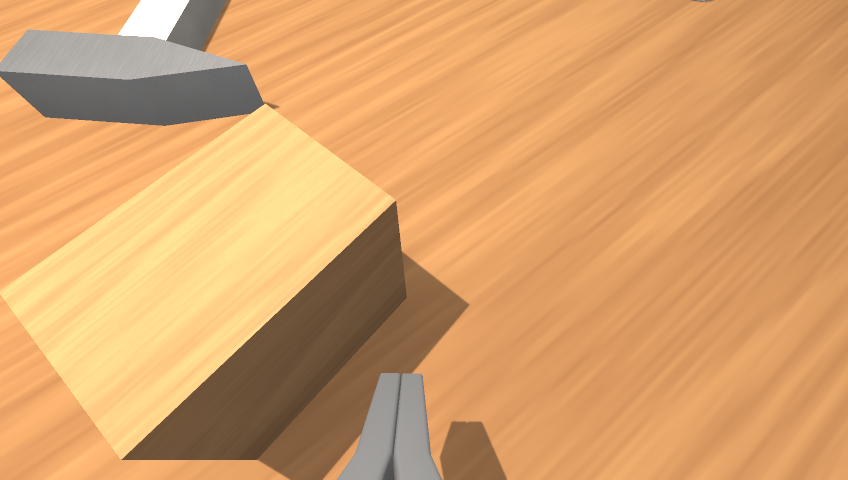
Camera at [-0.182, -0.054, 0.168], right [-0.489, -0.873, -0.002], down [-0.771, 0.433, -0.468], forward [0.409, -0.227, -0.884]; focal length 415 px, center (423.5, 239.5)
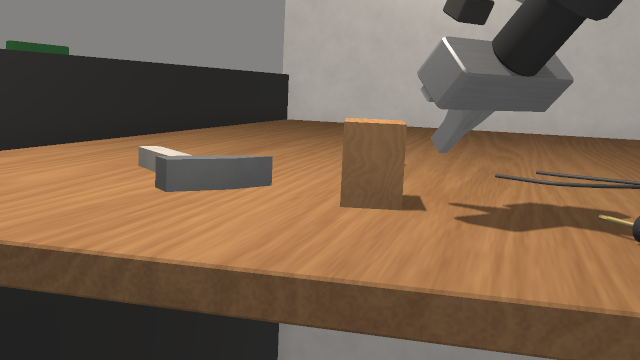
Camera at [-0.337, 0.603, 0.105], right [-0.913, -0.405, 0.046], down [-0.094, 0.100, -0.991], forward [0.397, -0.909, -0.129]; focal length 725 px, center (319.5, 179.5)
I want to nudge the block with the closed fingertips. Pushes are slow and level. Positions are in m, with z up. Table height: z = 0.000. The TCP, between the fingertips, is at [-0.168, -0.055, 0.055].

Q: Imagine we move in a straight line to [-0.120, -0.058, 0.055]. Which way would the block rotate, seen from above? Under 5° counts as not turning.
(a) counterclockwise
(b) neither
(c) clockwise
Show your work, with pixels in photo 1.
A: The push goes from [401, 404] to [337, 249].
In photo 1, it goes mostly up.
The center of mass is at [260, 295]. Projected to the push's height, it's at [239, 274].
The push's line passes right of the center of mass.
Pushing up, right of the center of mass, turns it counterclockwise.
Answer: a
